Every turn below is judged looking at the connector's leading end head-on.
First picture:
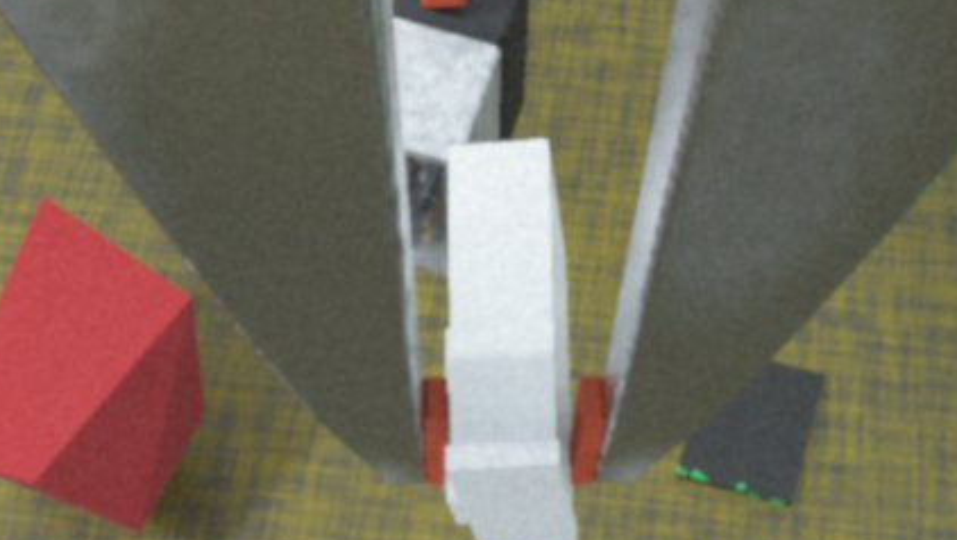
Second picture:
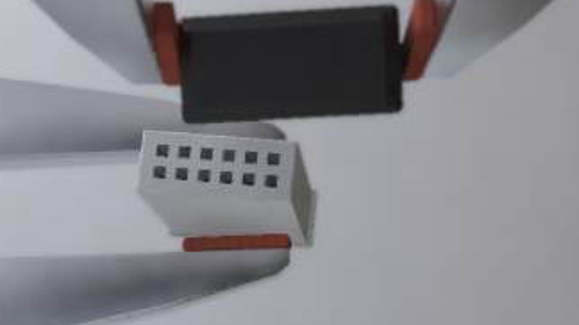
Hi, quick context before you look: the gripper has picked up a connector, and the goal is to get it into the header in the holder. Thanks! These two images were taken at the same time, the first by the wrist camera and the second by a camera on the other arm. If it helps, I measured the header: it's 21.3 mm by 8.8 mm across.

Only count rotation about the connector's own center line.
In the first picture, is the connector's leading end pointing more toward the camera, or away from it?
away
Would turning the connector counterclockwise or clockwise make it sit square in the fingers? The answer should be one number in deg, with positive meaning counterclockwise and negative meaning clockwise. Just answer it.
7
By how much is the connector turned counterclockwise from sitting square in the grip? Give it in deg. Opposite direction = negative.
-7
